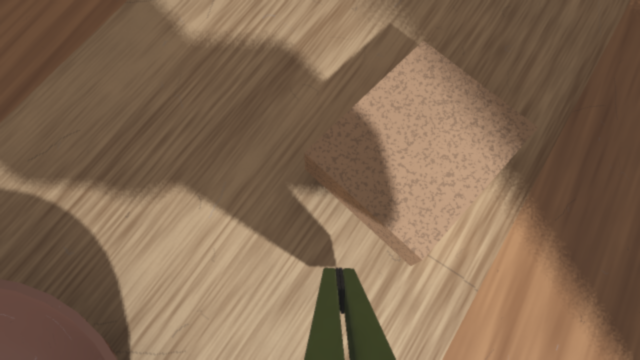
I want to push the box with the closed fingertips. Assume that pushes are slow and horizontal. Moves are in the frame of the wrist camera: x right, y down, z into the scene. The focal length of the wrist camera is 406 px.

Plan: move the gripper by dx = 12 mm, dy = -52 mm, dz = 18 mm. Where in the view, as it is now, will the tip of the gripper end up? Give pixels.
(361, 158)

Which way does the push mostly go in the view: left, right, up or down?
up

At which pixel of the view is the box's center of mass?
(417, 149)

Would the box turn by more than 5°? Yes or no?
Yes

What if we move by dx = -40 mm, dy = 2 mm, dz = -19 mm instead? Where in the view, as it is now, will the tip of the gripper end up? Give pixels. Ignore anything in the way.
(235, 295)

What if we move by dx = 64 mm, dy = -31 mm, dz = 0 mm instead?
(489, 206)

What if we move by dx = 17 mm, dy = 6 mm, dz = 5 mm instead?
(376, 289)

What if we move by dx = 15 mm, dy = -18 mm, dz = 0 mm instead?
(372, 236)
